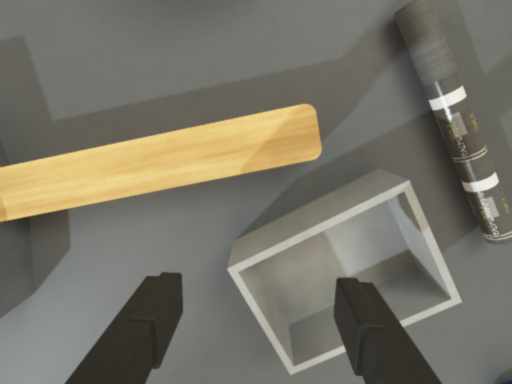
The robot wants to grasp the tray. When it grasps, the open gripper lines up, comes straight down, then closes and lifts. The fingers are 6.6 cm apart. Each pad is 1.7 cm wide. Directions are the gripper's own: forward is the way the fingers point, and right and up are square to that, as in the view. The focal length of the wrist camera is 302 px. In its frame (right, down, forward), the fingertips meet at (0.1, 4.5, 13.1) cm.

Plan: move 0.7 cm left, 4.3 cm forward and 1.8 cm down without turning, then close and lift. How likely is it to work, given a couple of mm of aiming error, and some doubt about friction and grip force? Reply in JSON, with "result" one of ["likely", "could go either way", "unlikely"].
{"result": "likely"}

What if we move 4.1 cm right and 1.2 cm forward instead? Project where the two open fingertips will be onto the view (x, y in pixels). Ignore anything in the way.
(276, 281) and (416, 285)

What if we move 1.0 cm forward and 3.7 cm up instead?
(186, 205) and (335, 209)
